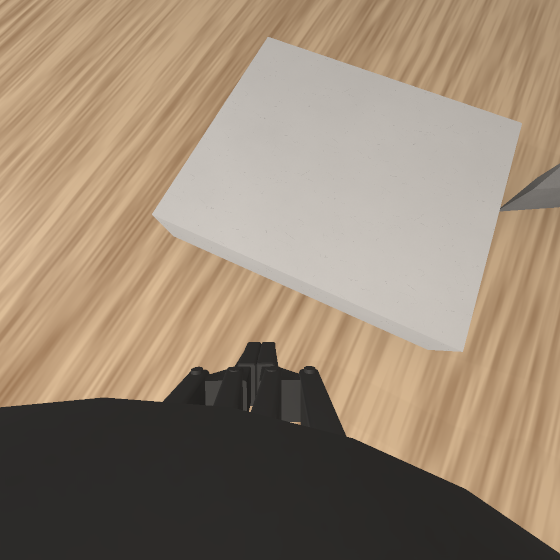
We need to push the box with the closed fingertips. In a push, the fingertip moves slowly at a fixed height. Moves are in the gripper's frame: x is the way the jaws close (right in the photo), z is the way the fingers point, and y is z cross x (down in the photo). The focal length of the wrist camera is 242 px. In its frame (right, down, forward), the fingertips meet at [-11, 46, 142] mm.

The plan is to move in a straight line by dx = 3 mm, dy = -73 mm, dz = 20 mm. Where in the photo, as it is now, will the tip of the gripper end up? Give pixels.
[267, 238]

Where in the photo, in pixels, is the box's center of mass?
[341, 181]

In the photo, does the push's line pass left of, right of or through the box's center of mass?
Left of it

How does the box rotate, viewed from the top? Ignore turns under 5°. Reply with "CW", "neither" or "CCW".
CW

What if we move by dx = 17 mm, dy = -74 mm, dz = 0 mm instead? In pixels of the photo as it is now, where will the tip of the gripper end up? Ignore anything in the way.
[289, 231]
